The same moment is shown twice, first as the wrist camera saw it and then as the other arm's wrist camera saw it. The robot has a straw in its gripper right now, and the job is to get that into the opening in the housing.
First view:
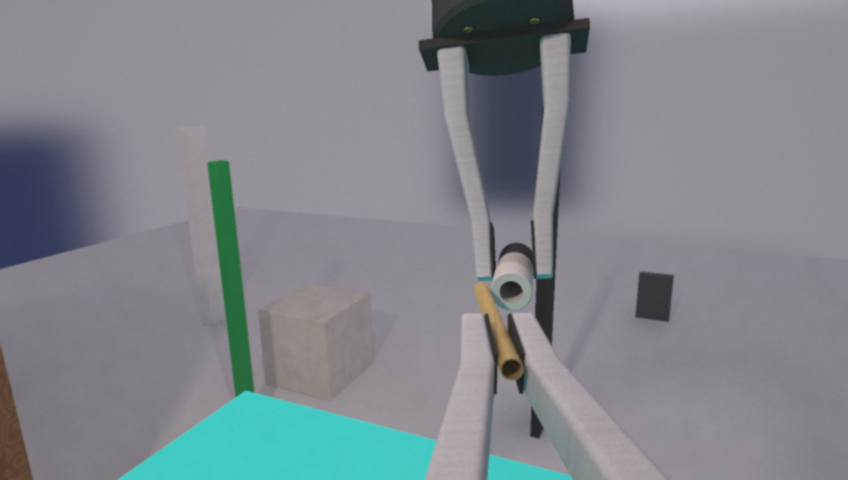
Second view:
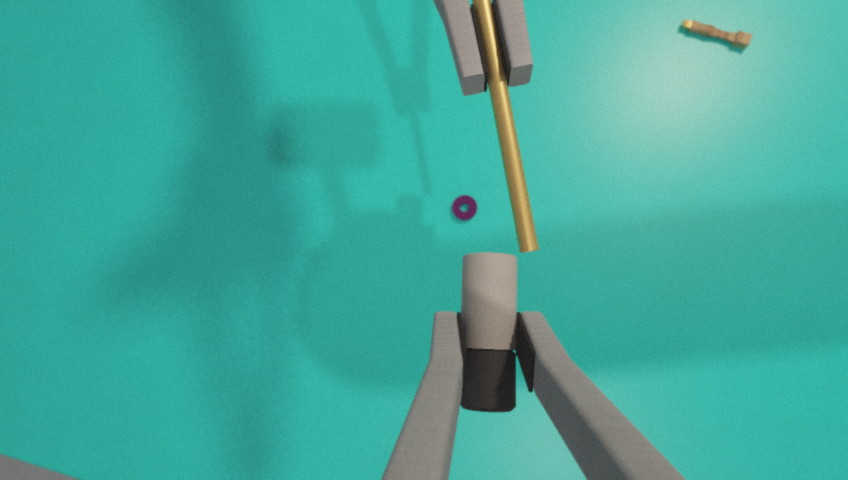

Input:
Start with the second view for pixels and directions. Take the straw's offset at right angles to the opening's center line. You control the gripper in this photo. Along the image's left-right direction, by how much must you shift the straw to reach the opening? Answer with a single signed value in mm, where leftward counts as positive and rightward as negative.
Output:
+13.4 mm

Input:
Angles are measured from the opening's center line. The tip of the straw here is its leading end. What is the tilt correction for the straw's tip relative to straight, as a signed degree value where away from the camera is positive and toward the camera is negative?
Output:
-8°

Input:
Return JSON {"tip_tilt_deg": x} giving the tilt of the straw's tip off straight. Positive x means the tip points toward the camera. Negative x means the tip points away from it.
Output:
{"tip_tilt_deg": -8}

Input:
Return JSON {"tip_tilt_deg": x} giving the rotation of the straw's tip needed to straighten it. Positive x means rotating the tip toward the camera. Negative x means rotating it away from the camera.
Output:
{"tip_tilt_deg": 8}

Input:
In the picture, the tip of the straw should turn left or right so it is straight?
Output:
left
